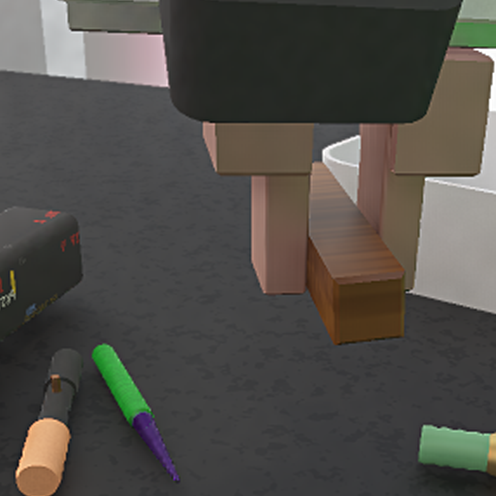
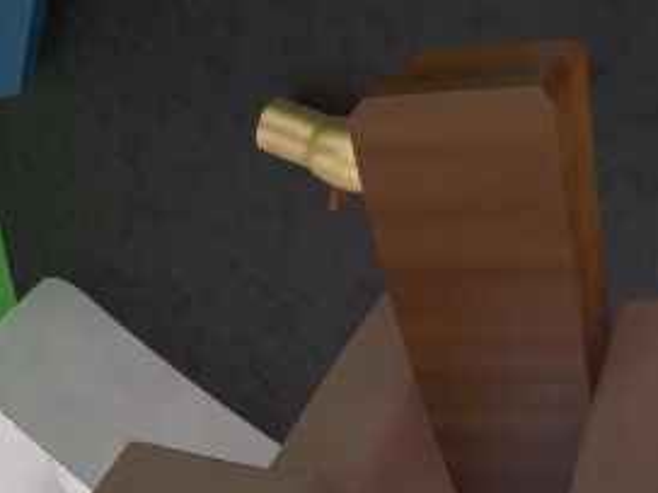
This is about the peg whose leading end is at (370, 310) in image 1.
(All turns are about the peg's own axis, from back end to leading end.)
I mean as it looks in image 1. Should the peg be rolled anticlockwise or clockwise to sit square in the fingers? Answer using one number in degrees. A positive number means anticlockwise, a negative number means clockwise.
-4
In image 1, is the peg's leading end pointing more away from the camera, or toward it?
toward
